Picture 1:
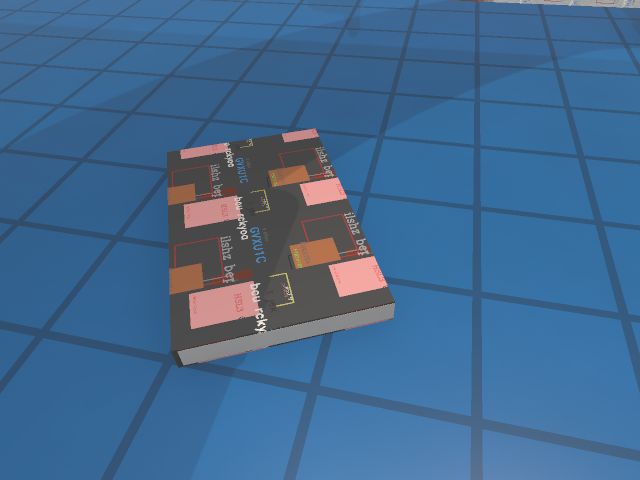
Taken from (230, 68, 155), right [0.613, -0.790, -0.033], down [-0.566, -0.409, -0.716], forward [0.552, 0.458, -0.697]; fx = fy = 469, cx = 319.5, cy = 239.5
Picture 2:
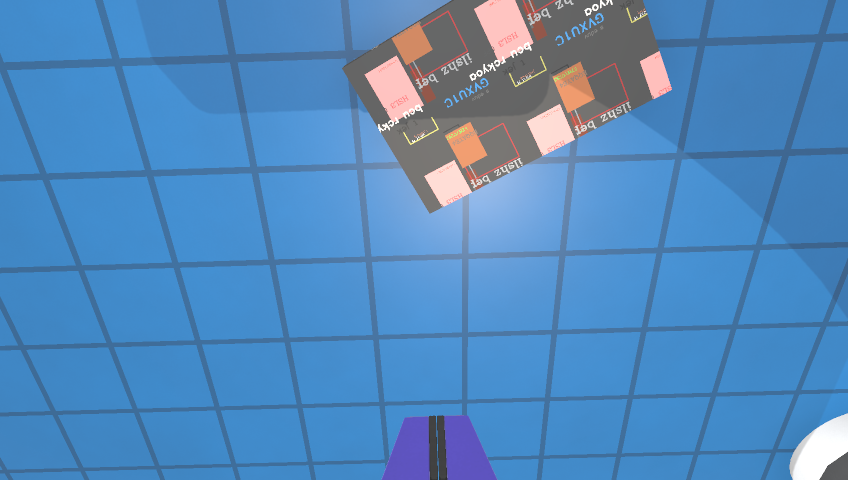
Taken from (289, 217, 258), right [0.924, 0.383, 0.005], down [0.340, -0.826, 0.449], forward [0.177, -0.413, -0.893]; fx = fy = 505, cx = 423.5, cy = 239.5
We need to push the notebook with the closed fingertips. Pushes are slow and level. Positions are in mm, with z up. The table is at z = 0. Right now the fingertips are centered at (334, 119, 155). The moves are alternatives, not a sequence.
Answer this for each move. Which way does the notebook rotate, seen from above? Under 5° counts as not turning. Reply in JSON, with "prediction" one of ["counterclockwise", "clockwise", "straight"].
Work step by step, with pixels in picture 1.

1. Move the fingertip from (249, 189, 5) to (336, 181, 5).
Center of mass: (261, 222)
Path: (103, 370) to (277, 243)
Looking along the push, its line passes 16 mm right of the center of mass.
Pushing on the right turns it counterclockwise.
Answer: {"prediction": "counterclockwise"}

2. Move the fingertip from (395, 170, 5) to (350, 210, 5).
Center of mass: (261, 222)
Path: (370, 186) to (252, 203)
Looking along the push, its line passes 16 mm right of the center of mass.
Pushing on the right turns it counterclockwise.
Answer: {"prediction": "counterclockwise"}

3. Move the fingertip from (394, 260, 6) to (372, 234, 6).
Center of mass: (261, 222)
Path: (243, 132) to (248, 164)
Looking along the push, its line passes 1 mm right of the center of mass.
That leaves almost no lever to turn it.
Answer: {"prediction": "straight"}
